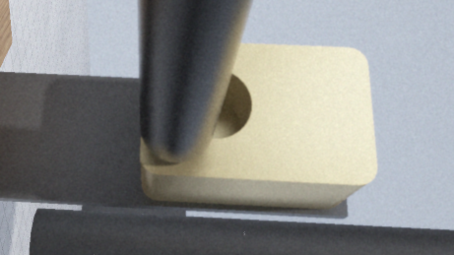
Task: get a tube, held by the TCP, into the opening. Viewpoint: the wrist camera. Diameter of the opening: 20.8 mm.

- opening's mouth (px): (214, 102)
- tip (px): (176, 126)
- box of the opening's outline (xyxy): [177, 68, 252, 138]
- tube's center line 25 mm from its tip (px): (181, 90)
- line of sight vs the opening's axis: 20°
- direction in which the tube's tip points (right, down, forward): [0.01, 0.43, 0.90]
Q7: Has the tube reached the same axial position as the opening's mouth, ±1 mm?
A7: no
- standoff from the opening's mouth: 3.1 mm
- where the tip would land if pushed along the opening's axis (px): (176, 130)
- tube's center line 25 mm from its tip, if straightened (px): (181, 94)
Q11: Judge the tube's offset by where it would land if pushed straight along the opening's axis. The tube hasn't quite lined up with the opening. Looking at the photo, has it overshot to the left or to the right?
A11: It has overshot to the left.
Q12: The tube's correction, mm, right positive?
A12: 8.8 mm
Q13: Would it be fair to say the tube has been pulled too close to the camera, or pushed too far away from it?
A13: pulled
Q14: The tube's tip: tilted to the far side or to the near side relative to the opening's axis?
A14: near side
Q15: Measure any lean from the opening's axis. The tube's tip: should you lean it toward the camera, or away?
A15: away
